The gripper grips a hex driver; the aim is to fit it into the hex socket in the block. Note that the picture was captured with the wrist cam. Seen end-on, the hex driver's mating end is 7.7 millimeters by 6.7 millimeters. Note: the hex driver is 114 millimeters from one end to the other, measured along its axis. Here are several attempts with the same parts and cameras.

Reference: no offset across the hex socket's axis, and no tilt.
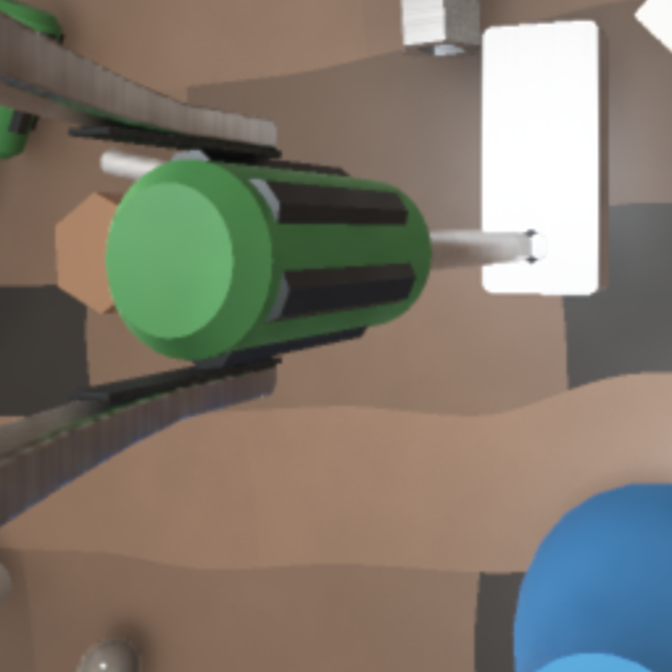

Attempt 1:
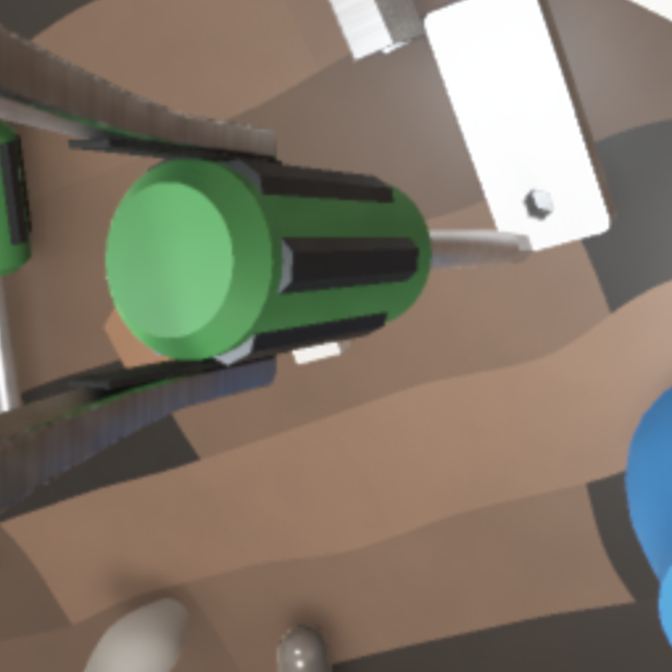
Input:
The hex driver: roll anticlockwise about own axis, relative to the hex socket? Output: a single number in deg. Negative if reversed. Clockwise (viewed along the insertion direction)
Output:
4

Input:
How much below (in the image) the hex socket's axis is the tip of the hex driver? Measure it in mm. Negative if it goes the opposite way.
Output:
4.4
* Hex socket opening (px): (538, 205)
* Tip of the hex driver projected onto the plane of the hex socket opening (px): (545, 221)
